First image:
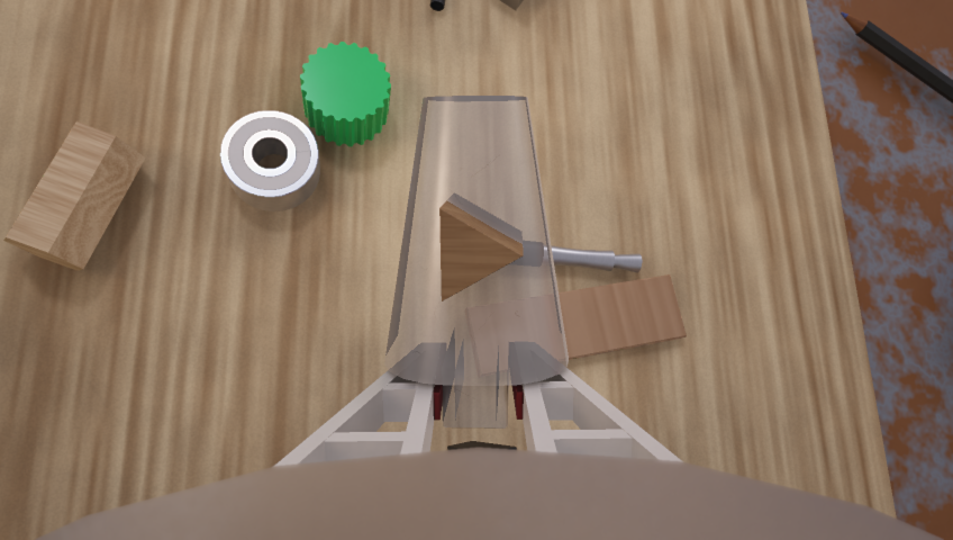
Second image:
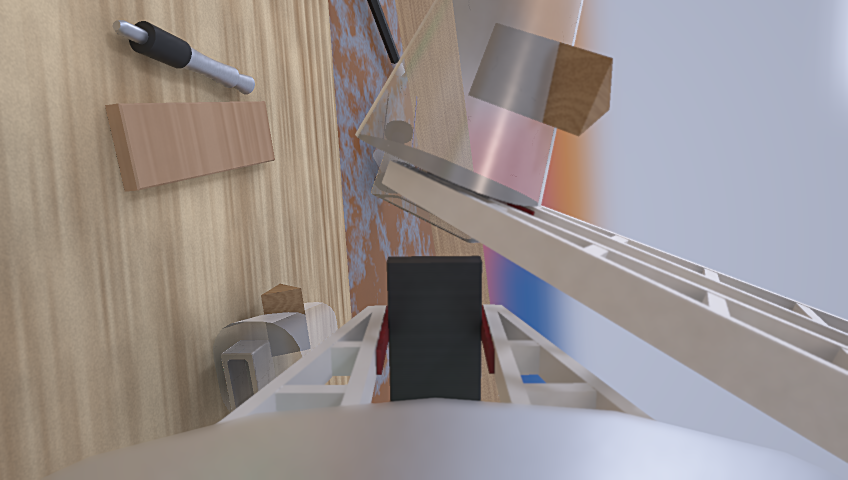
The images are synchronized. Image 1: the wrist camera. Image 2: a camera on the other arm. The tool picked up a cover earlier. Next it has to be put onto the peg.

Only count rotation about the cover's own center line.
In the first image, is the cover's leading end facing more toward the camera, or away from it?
away
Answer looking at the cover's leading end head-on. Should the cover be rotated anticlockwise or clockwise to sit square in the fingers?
clockwise
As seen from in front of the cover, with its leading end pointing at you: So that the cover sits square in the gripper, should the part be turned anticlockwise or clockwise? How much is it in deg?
4 deg clockwise
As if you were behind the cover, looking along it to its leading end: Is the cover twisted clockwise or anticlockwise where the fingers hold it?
clockwise
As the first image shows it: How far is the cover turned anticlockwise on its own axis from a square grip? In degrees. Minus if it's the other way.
-4
